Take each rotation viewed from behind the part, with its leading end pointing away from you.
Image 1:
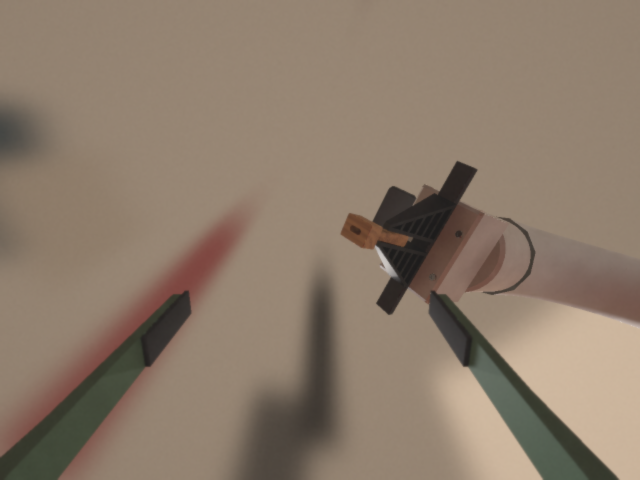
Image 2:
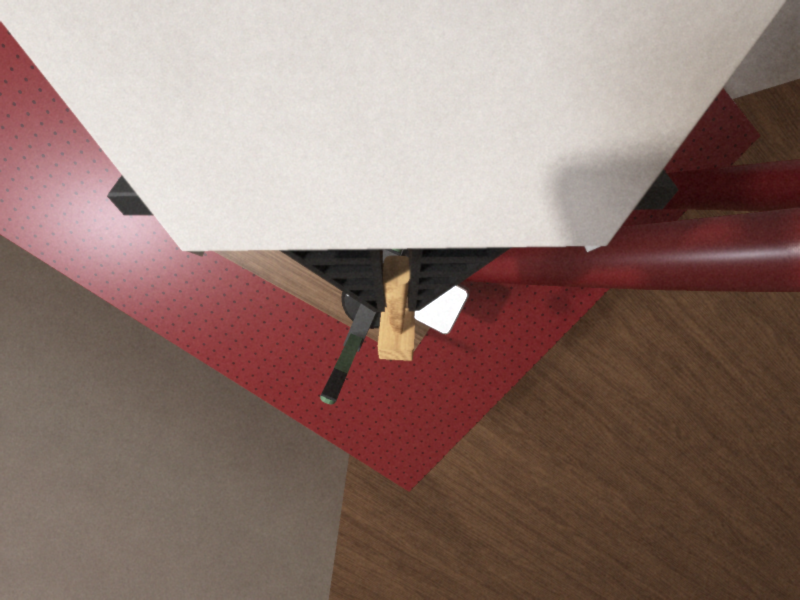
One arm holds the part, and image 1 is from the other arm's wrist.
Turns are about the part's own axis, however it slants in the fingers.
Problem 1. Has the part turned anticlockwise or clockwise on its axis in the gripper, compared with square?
Clockwise
